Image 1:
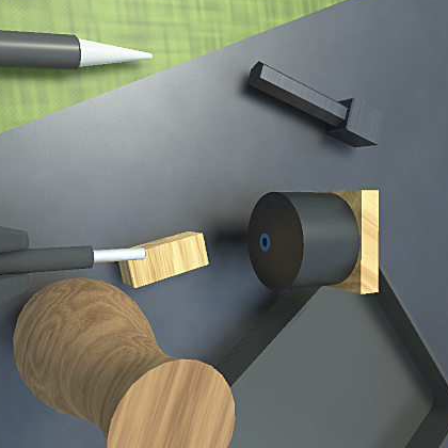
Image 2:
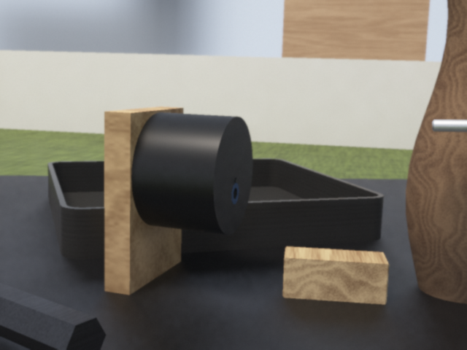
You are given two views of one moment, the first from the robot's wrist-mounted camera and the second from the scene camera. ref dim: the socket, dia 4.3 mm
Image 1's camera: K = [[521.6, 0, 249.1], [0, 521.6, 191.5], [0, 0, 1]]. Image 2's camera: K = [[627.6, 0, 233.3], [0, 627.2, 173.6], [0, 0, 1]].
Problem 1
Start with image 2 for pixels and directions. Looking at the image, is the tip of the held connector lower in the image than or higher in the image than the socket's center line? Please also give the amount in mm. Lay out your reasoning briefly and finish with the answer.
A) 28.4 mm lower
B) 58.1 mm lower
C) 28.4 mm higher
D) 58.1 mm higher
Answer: Tip at [432, 125], socket at [235, 193]
Gap along the axis ≈ 67.2 mm
Pushed straight in, it lands at [236, 115]
Its miss has a component of 78.2 px up in the image
Scale that way ≈ 2.75 px/mm
Offset = 78.2 / 2.75 = 28.4 mm
Answer: C
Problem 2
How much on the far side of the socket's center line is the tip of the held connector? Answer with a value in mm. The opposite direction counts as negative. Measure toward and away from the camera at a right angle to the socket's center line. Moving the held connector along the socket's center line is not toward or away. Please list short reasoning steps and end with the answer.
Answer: Image 2: tip at [432, 125], socket at [235, 193]
Image 1: tip at [144, 253], socket at [264, 242]
Let g be the gap along the axis, d the offset away from image 2's camera, and s the offset downward in image 2
s ≈ -28.4 mm
In image 2 it looks 61.6 mm out along the axis: 0.95 g + 0.32 d + 0.02 s = 61.6
In image 1 it looks 1.8 mm across the axis (down is positive): 0.97 d - 0.23 s = 1.8
Solving: g = 67.1 mm, d = -4.9 mm
Answer: -4.9
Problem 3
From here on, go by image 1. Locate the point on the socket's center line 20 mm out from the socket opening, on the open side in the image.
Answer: [225, 244]
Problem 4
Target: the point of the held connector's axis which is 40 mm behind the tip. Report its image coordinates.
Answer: [14, 261]
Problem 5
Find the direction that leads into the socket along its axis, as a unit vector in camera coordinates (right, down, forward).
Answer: [0.85, 0.01, 0.53]
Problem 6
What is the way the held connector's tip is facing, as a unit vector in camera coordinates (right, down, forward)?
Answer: [0.83, 0.01, 0.56]
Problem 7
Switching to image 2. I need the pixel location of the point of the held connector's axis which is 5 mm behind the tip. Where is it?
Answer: [448, 125]
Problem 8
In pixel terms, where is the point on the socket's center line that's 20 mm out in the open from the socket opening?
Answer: [288, 198]
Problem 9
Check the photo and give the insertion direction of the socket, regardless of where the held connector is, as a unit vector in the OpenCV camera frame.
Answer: [-0.94, -0.08, 0.32]
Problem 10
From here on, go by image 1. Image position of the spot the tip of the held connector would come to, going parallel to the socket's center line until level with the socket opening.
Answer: [304, 244]
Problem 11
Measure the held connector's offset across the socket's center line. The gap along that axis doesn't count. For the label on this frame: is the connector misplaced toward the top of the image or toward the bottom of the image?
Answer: Bottom
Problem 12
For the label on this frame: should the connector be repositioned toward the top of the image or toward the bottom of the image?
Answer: Top
